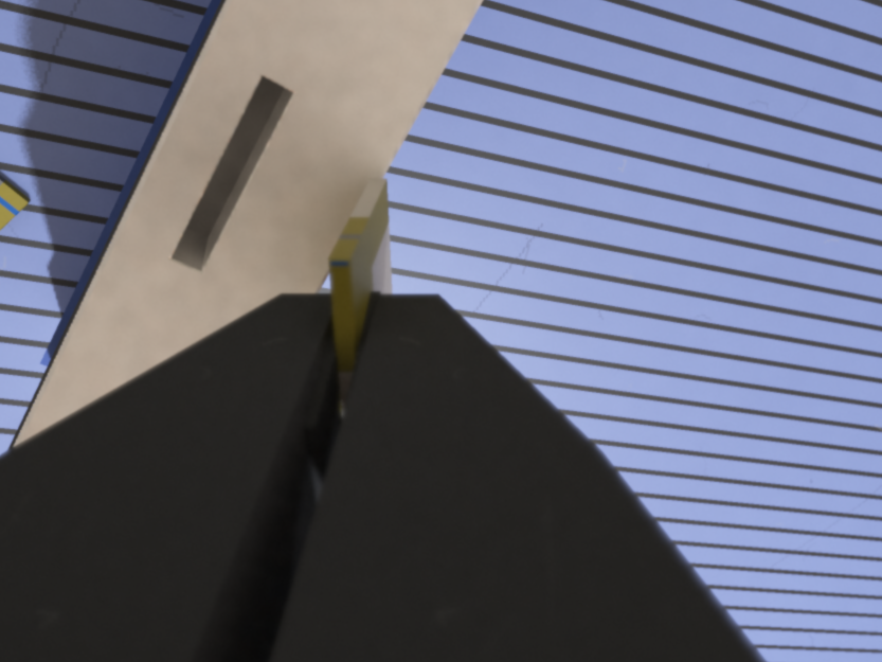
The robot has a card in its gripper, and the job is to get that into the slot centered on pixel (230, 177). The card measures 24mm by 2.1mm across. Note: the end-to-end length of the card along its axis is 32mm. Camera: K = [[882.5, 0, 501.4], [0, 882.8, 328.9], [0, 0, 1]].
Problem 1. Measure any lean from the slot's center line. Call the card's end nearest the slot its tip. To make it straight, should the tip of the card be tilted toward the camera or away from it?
The tip should be tilted 3° toward the camera.

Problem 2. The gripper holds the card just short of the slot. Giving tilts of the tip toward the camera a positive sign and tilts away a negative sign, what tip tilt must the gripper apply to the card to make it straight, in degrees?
+3°

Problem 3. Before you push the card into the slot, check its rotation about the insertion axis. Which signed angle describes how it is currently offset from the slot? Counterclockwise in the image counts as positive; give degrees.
+31°

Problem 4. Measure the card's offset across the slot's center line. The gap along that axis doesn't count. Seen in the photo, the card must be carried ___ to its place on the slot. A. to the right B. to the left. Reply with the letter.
B

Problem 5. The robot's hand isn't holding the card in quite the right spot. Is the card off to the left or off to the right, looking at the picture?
It's off to the right.

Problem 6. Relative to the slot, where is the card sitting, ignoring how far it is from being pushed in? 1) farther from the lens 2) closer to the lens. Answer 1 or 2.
1

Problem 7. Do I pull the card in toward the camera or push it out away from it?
Pull it in toward the camera, 13.2 mm.

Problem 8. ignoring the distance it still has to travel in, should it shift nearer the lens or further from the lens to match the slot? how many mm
nearer the lens, 13.2 mm

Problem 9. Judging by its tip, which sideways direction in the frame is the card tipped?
Right

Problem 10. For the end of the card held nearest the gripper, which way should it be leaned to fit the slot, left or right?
right

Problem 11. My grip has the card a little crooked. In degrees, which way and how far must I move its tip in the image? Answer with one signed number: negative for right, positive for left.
12°
